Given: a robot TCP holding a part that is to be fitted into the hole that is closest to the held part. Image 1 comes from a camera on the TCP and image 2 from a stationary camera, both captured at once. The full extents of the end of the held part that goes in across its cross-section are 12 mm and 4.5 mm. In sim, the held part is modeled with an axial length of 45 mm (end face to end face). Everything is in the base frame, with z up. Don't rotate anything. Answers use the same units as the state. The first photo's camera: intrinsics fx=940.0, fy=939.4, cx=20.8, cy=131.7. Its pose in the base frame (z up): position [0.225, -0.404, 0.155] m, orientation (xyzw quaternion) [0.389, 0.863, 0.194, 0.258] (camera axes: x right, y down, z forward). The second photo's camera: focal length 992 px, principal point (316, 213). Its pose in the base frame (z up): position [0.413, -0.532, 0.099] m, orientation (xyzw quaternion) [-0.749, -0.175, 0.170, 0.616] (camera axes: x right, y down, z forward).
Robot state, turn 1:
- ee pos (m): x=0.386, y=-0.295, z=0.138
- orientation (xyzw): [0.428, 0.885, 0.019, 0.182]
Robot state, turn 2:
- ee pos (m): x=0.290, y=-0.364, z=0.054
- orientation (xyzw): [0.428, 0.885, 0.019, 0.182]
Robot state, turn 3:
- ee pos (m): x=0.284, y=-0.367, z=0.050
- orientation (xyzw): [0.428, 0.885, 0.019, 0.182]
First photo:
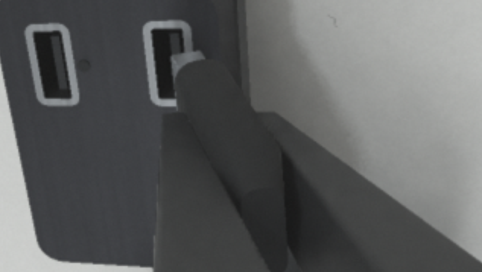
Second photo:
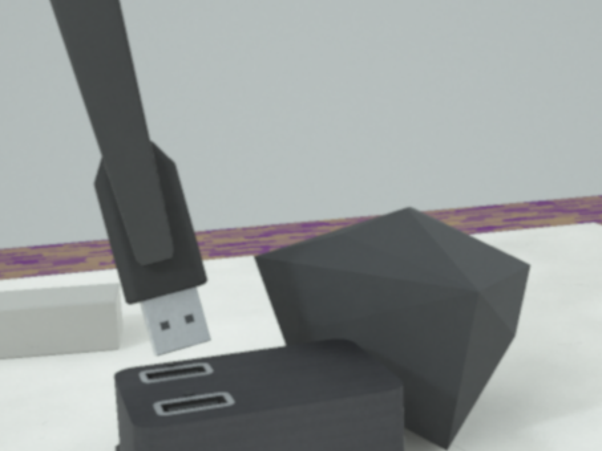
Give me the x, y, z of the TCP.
x=0.284, y=-0.367, z=0.050

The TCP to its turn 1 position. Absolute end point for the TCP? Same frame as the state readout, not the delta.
x=0.386, y=-0.295, z=0.138

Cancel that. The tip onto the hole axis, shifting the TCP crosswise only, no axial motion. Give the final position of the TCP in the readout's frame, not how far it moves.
x=0.285, y=-0.371, z=0.050
